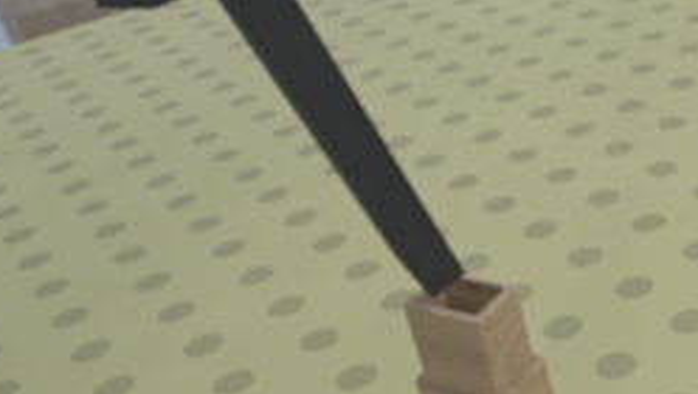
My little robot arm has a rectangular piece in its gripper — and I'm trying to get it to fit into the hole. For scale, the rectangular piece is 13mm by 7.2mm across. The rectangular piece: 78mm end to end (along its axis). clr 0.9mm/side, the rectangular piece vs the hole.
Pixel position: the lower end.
(430, 266)

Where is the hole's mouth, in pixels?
(459, 294)

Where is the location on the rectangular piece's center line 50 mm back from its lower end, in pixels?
(294, 57)

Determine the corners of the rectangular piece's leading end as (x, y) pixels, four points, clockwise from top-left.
(395, 258), (429, 233), (467, 274), (432, 300)

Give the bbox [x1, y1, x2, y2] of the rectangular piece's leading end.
[395, 233, 467, 300]

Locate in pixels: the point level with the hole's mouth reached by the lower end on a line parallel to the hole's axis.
(444, 312)

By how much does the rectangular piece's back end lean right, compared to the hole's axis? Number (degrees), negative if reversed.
-11

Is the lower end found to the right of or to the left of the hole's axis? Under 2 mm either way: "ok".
left

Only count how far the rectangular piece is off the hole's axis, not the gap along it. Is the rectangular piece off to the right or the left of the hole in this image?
The left

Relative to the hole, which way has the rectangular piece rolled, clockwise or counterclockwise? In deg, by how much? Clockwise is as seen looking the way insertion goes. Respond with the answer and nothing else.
clockwise, 26°

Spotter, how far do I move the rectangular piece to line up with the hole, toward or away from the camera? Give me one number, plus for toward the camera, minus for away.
-4.6 mm

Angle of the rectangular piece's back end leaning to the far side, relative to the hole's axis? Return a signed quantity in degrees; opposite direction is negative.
-18

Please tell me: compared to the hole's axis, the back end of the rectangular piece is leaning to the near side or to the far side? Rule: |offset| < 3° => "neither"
near side
